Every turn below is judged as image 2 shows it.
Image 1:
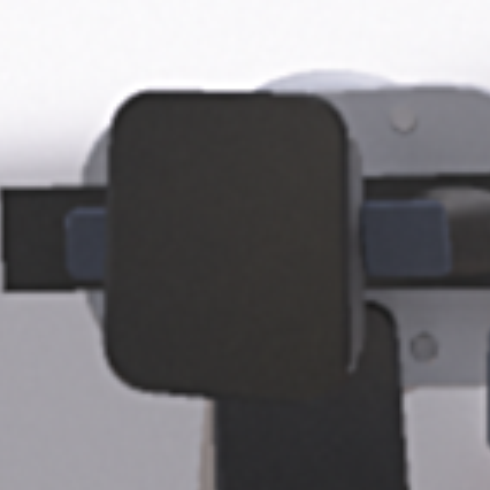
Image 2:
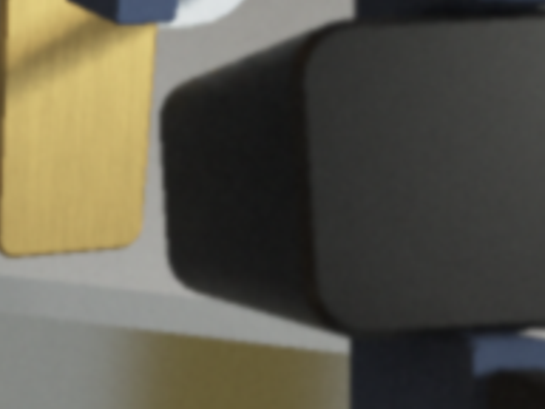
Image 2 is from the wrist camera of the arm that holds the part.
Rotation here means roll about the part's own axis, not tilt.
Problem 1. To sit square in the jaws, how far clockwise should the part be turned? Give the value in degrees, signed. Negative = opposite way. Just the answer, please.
4.4
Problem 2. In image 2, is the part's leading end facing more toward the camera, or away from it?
away
